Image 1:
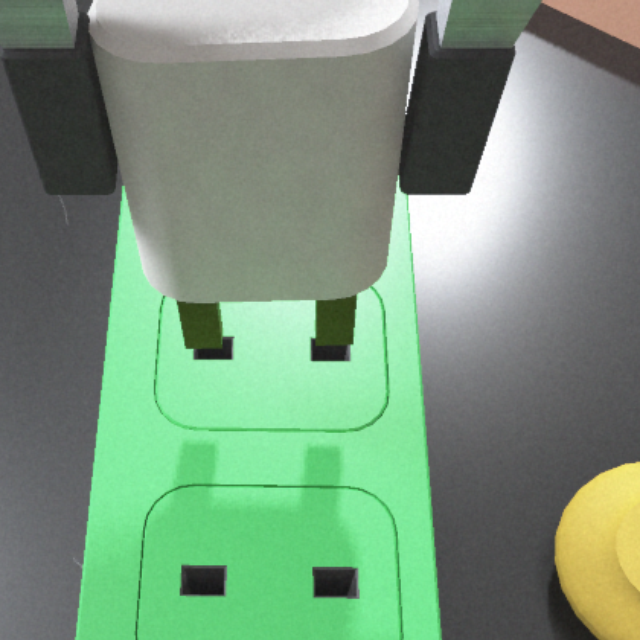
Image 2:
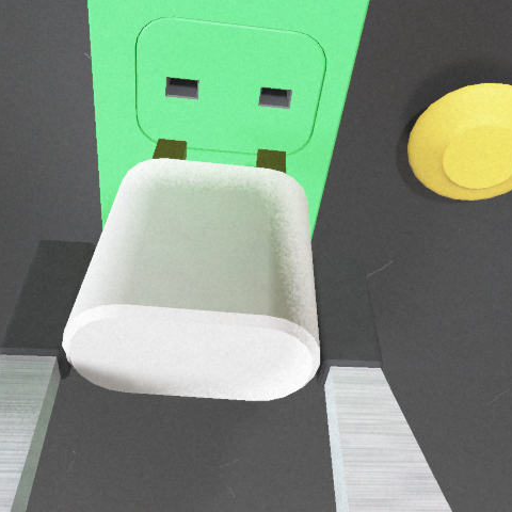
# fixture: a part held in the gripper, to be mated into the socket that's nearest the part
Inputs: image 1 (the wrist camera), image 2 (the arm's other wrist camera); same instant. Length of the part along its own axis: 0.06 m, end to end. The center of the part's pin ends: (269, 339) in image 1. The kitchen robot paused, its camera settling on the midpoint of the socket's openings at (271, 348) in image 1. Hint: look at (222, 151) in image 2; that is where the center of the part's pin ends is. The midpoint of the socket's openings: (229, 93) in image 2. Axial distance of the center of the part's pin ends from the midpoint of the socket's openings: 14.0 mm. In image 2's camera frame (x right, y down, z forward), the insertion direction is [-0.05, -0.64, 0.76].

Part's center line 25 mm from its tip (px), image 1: (263, 231)
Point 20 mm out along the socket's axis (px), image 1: (273, 284)
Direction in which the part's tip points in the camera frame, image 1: [0.04, 0.51, 0.86]
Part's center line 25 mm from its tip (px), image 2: (212, 217)
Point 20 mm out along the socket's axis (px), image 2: (226, 142)
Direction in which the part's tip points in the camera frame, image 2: [-0.02, -0.56, 0.83]
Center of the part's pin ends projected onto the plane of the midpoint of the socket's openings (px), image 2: (224, 117)
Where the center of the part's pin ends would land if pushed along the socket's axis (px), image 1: (268, 380)
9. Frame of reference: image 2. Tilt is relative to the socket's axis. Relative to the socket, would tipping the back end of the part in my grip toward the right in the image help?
Yes
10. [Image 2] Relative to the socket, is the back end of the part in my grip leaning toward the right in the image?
No
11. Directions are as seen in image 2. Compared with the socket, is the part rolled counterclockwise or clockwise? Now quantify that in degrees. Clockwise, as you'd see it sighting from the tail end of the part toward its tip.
0.8° counterclockwise
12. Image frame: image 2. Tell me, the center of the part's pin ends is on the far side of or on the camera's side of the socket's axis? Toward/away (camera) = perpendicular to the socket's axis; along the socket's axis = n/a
Far side
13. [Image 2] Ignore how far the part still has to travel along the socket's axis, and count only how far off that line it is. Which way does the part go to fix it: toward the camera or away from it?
Toward the camera, 6.9 mm.
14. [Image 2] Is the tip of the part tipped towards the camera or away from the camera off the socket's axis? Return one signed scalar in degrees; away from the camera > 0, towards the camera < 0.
5.9
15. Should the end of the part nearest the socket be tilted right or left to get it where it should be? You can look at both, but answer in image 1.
left
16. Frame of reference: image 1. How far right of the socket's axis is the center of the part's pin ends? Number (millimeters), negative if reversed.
-0.6
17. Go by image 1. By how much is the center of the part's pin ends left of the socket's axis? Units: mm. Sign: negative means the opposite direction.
0.6
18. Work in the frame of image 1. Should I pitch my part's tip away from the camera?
Yes.
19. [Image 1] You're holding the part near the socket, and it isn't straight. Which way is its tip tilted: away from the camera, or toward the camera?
toward
